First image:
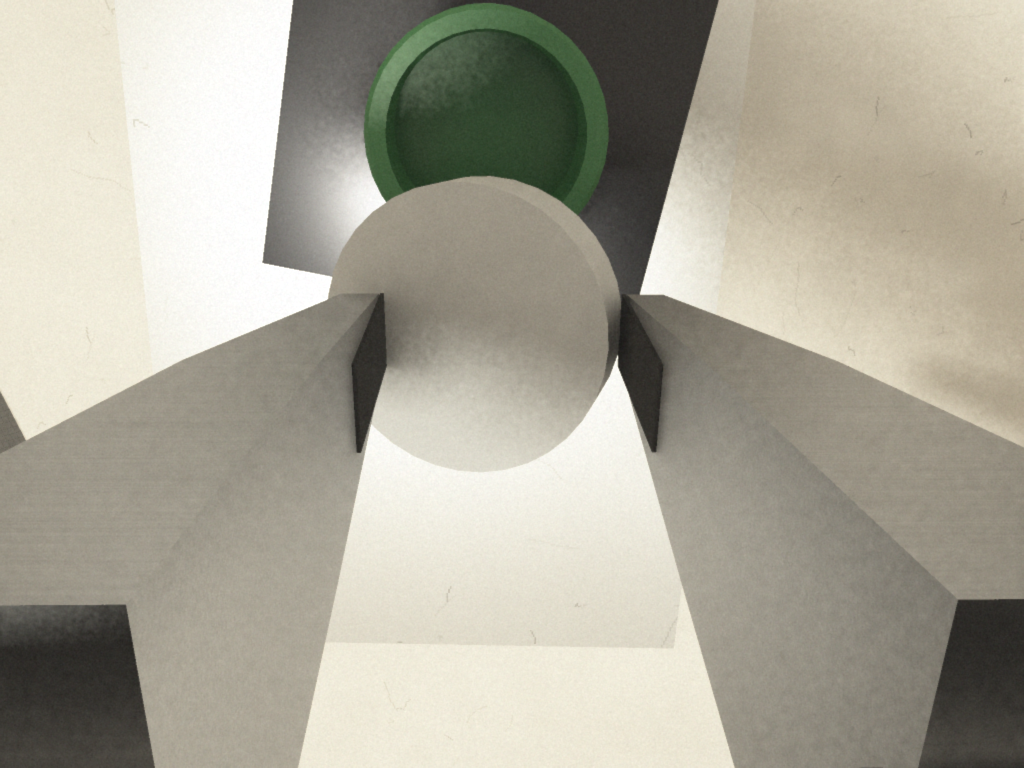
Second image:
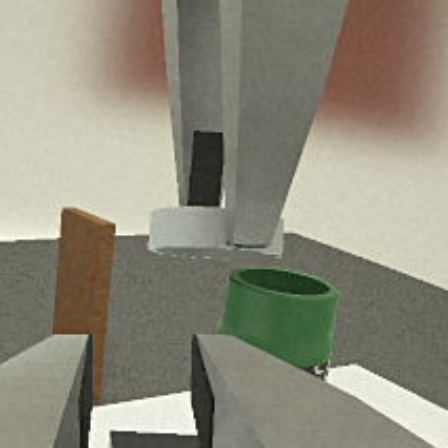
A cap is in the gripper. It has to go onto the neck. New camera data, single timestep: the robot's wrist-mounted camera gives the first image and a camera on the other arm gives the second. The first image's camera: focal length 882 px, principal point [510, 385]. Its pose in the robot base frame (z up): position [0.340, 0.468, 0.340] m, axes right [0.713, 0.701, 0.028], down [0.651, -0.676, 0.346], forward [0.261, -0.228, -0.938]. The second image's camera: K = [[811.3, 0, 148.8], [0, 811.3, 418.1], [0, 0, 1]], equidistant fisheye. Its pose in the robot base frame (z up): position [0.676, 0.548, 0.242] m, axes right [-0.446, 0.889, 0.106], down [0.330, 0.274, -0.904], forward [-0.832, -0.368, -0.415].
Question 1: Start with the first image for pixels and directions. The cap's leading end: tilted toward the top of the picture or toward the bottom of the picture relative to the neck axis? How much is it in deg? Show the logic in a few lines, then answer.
Leading end at [486, 316]
10 mm back along its center line: [470, 327]
If it were straight, that would be at [486, 330]
The difference has a component of 2.5 px toward the top of the picture
At about 5.12 px/mm, that's 2.5 / 5.12 = 0.5 mm
Its tail end leans asin(0.5 / 10) = 3° that way, so its leading end points toward the bottom of the picture
=> Down, 3°

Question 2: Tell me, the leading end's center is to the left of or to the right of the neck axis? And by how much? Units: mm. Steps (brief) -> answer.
Leading end at [486, 316], neck at [486, 137]
Gap along the axis ≈ 10.6 mm
Pushed straight on, it lands at [486, 302]
Its miss has a component of 1.8 px to the left
Scale that way ≈ 4.93 px/mm
Offset = 1.8 / 4.93 = 0.4 mm
=> Left, 0.4 mm

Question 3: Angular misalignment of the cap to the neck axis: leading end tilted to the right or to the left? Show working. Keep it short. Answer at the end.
Leading end at [486, 316]
10 mm back along its center line: [470, 327]
If it were straight, that would be at [486, 330]
The difference has a component of 16.2 px to the left
At about 5.33 px/mm, that's 16.2 / 5.33 = 3.0 mm
Its tail end leans asin(3.0 / 10) = 17° that way, so its leading end points to the right
=> Right

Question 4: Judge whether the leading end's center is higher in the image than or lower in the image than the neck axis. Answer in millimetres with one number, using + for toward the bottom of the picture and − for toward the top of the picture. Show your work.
Leading end at [486, 316], neck at [486, 137]
Gap along the axis ≈ 10.6 mm
Pushed straight on, it lands at [486, 302]
Its miss has a component of 165.1 px toward the bottom of the picture
Scale that way ≈ 4.94 px/mm
Offset = 165.1 / 4.94 = 33.4 mm
=> 33.4
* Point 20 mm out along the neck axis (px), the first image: [486, 146]
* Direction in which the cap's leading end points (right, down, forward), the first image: [0.28, -0.29, 0.92]
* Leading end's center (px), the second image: [215, 253]
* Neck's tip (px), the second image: [284, 281]
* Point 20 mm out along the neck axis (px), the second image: [291, 235]
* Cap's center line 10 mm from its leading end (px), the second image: [216, 229]
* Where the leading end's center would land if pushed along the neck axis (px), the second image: [211, 278]
